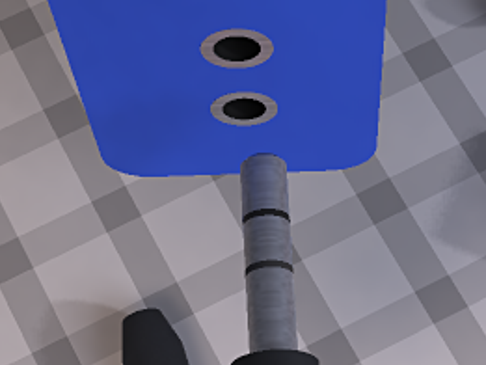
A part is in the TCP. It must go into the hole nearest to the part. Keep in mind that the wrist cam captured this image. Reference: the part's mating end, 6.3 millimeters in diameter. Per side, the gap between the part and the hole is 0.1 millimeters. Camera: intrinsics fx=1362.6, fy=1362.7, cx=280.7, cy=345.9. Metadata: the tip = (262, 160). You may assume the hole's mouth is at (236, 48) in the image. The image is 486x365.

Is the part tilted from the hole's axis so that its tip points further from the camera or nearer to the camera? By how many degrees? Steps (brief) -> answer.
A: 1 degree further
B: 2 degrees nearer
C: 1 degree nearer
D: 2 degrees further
If it were straight, the part would be seen about 63° from end-on
It's seen about 61° from end-on
Its rear end leans 63 - 61 = 2° nearer to the camera, so its tip points further from the camera
Answer: D
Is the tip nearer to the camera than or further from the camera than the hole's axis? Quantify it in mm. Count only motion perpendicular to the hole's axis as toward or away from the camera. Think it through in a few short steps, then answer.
Tip at (262, 160), hole at (236, 48)
Gap along the axis ≈ 15.1 mm
Pushed straight in, it lands at (260, 63)
Its miss has a component of 15.4 px further from the camera
Scale that way ≈ 3.83 px/mm
Offset = 15.4 / 3.83 = 4.0 mm
Answer: 4.0 mm further
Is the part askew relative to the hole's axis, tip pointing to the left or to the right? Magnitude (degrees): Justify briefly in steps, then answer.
Tip at (262, 160)
20 mm back along its center line: (270, 294)
If it were straight, that would be at (265, 296)
The difference has a component of 5.0 px to the right
At about 7.6 px/mm, that's 5.0 / 7.6 = 0.7 mm
Its rear end leans asin(0.7 / 20) = 2° that way, so its tip points to the left
Answer: 2 degrees left
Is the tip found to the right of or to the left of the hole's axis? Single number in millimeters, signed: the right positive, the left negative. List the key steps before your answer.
Tip at (262, 160), hole at (236, 48)
Gap along the axis ≈ 15.1 mm
Pushed straight in, it lands at (260, 63)
Its miss has a component of 23.7 px to the right
Scale that way ≈ 7.2 px/mm
Offset = 23.7 / 7.2 = 3.3 mm
Answer: 3.3
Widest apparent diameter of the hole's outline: 48 px
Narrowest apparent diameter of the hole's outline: 26 px
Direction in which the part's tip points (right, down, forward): [-0.06, -0.93, 0.37]
